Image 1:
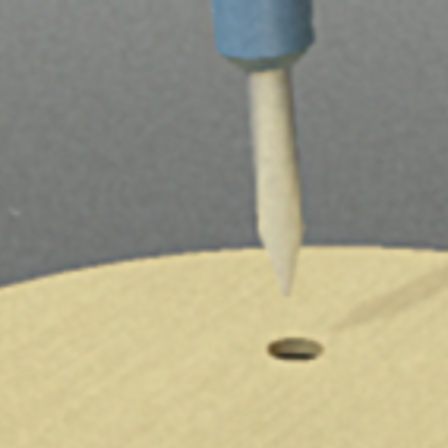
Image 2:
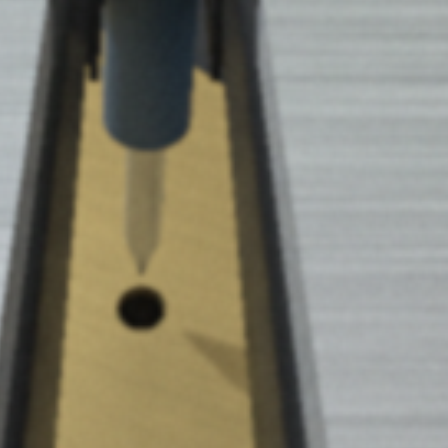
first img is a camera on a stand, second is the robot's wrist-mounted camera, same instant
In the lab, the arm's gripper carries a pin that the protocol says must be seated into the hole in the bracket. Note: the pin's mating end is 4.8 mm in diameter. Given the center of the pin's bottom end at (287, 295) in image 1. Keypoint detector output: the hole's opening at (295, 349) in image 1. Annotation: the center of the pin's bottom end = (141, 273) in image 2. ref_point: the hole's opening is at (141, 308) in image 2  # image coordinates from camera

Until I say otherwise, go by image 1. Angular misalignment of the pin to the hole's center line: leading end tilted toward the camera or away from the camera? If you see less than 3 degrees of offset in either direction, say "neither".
neither

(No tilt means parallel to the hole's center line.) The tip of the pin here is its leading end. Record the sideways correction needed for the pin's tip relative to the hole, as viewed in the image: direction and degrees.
Left, 5°

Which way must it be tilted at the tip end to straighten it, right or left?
left

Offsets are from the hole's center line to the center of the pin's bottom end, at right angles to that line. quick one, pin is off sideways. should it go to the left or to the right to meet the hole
to the right

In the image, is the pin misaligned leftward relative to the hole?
Yes
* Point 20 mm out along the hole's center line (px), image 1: (296, 174)
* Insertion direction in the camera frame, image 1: [0.00, 0.82, 0.58]
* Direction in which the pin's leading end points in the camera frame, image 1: [0.09, 0.83, 0.55]
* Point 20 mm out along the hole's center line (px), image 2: (142, 213)
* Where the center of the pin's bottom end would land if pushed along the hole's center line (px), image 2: (141, 301)
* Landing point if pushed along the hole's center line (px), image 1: (287, 349)
